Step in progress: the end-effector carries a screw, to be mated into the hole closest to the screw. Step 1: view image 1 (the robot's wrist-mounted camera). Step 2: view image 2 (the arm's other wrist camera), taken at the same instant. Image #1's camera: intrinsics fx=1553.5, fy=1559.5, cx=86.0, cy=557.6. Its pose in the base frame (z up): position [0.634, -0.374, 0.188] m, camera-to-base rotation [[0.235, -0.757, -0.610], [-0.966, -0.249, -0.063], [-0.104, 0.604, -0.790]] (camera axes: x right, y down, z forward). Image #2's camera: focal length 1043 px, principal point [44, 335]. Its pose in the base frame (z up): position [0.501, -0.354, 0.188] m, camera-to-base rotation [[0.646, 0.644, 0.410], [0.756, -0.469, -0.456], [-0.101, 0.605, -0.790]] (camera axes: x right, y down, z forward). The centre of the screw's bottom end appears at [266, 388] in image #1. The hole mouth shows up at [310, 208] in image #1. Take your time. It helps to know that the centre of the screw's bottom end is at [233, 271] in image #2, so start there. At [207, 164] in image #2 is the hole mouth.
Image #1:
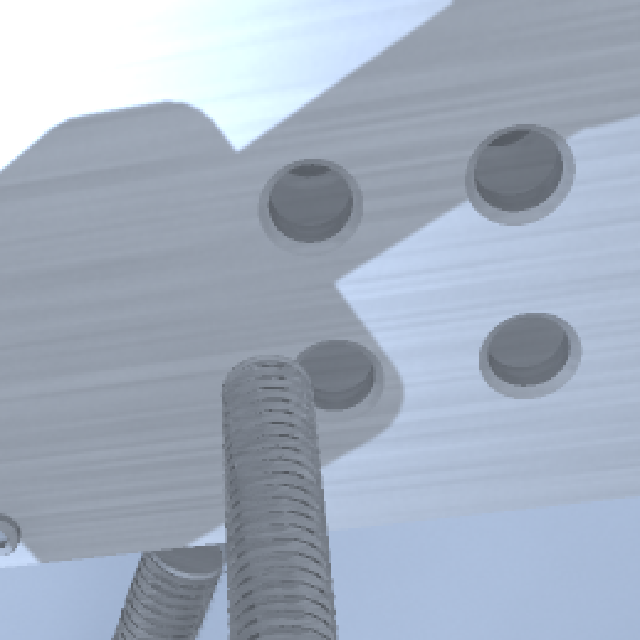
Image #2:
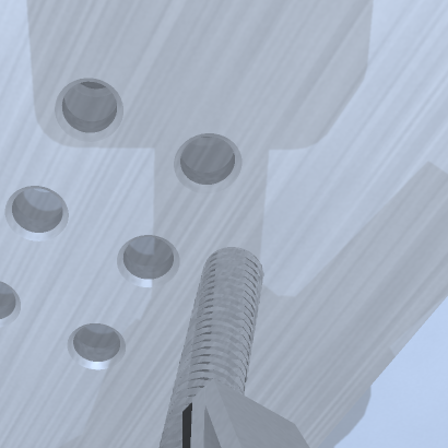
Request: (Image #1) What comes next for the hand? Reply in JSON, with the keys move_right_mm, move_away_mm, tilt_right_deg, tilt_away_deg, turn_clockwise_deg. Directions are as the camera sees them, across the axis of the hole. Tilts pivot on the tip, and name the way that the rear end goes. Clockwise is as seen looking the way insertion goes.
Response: {"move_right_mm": 4.1, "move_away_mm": 0.1, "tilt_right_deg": -3, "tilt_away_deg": -8, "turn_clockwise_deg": 0}
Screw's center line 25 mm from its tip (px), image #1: [280, 601]
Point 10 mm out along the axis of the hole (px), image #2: [209, 195]
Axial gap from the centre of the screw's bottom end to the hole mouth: 36.0 mm
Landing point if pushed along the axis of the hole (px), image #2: [223, 145]
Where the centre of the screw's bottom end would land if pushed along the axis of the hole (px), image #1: [271, 208]

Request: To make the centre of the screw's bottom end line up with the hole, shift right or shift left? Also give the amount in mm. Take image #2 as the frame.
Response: Left, 2.7 mm

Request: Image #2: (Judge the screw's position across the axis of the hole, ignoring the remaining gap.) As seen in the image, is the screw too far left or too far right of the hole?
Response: Too far right

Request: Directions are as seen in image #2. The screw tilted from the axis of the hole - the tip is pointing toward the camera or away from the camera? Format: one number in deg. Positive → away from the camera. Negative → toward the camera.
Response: +3
